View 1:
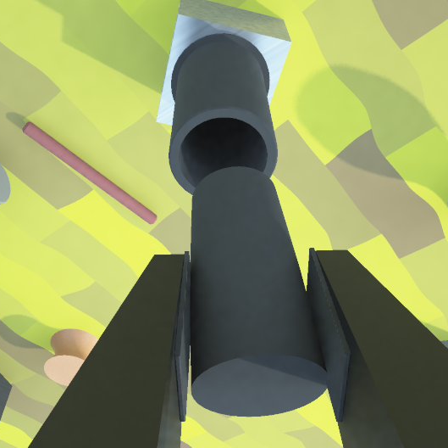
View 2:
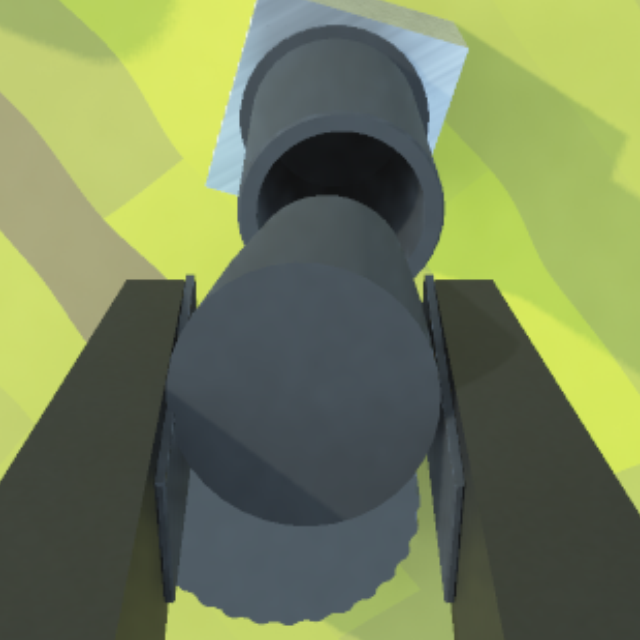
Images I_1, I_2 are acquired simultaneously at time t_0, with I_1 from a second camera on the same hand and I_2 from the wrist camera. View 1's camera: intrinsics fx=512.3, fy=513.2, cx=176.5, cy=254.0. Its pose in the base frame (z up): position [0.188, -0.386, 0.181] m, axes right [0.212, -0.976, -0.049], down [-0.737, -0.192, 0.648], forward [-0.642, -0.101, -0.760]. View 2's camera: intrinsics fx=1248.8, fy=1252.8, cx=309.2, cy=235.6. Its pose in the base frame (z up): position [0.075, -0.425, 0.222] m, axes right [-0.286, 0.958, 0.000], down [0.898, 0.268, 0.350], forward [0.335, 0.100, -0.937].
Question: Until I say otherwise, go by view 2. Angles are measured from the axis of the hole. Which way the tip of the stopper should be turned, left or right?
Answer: It should be turned to the left.
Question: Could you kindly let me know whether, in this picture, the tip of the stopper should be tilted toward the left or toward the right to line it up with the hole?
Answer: The tip should be tilted toward the left.
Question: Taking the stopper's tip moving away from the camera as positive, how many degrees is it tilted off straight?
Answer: 9°
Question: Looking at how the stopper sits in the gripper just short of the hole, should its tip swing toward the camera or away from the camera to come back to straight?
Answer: Its tip should swing 9° toward the camera.
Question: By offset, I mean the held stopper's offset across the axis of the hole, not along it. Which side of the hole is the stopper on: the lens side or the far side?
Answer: the far side
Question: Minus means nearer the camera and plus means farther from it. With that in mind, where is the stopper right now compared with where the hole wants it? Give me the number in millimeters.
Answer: +1 mm
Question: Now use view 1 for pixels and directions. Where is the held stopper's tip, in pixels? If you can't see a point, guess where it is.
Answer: [233, 199]
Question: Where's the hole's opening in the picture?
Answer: [222, 158]
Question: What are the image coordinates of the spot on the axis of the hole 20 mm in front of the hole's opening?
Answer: [224, 205]
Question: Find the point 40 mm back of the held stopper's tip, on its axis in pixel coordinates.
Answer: [256, 364]
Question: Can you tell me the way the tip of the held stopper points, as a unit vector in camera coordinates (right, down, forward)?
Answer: [-0.02, -0.76, 0.65]
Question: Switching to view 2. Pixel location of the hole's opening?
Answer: [340, 213]
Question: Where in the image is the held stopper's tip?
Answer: [326, 274]
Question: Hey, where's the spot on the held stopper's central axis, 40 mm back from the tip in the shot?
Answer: [305, 380]
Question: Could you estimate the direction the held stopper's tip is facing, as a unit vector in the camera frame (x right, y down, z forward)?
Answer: [0.06, -0.19, 0.98]
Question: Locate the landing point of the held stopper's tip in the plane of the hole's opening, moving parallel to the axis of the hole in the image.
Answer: [324, 218]
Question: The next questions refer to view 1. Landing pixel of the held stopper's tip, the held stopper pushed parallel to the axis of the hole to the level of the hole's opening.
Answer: [231, 155]
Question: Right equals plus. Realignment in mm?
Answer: -2 mm
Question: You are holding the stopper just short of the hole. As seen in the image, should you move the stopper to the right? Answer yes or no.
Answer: No
